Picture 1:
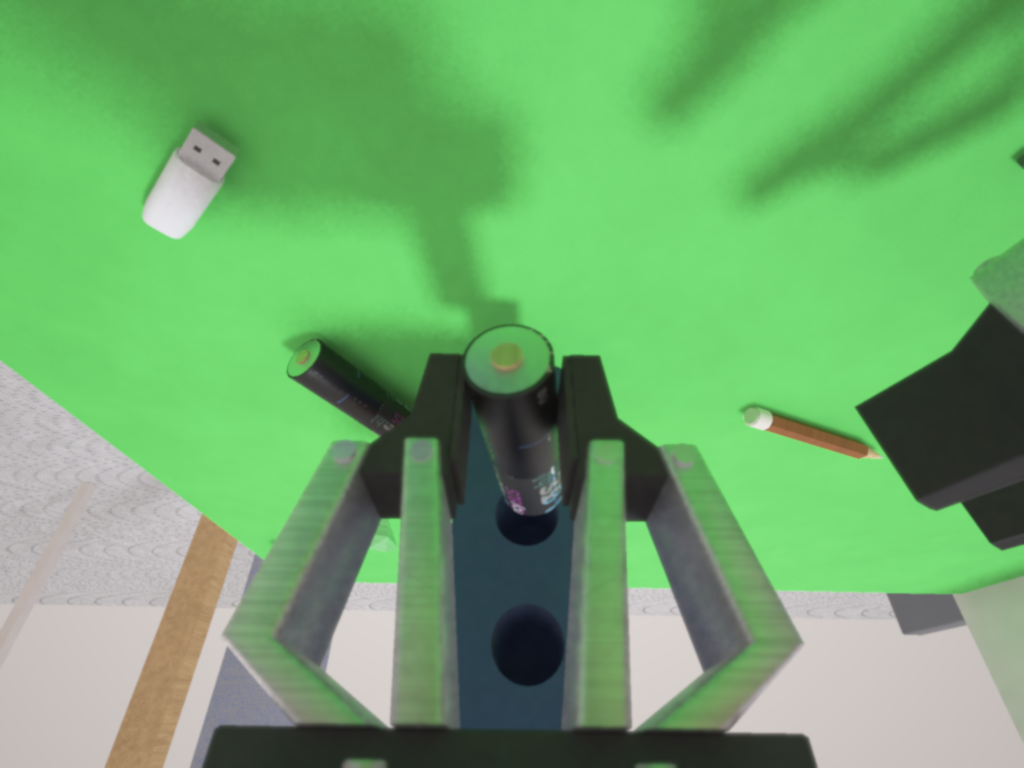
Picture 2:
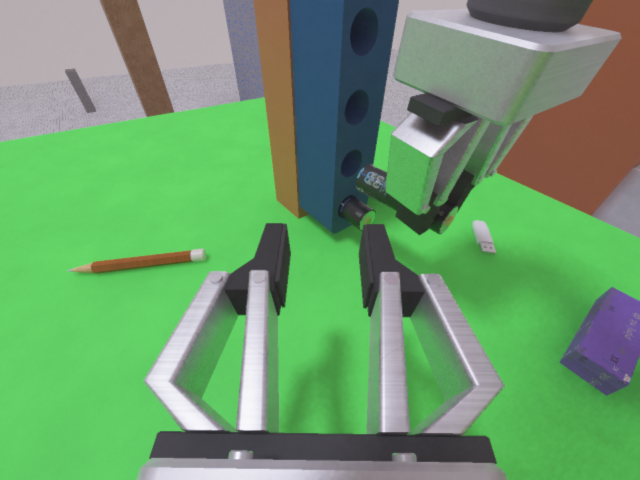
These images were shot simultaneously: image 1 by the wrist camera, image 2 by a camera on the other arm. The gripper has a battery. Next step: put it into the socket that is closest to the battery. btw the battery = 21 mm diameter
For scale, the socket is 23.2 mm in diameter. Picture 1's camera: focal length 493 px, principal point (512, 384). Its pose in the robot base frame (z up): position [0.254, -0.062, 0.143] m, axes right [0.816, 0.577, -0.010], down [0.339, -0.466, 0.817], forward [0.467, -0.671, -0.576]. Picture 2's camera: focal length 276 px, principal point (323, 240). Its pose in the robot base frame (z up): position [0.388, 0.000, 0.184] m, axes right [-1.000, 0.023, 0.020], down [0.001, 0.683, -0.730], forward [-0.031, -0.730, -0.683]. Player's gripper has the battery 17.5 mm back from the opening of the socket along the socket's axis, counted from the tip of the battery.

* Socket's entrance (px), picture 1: (526, 514)
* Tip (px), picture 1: (533, 485)
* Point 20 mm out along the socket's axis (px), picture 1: (525, 492)
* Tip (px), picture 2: (364, 177)
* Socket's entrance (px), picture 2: (351, 163)
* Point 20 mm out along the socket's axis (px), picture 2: (369, 174)
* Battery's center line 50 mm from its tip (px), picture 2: (421, 206)
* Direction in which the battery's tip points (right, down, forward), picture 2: [-0.69, -0.51, 0.52]
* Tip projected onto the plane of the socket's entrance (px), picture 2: (349, 168)
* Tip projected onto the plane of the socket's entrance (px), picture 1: (533, 505)
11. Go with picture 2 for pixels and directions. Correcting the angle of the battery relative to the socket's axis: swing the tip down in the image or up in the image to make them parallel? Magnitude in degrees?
Up, 2 degrees
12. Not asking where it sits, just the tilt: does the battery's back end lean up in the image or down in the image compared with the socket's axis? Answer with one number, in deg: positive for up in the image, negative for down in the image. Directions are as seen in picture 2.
2
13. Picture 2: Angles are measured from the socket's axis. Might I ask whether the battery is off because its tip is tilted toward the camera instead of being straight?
Yes
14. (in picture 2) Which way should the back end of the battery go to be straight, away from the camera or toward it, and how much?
Toward the camera, 3 degrees.
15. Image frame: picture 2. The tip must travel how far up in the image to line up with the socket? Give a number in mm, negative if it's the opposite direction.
4.1
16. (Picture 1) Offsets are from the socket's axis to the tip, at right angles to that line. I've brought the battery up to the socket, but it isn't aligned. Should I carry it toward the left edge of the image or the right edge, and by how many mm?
The left edge, 2.5 mm
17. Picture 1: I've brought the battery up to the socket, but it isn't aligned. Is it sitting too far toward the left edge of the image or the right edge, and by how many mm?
The right edge, 2.5 mm
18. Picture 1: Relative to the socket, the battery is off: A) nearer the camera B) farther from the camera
B
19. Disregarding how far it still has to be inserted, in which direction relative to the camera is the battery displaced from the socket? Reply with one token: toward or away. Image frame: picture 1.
away
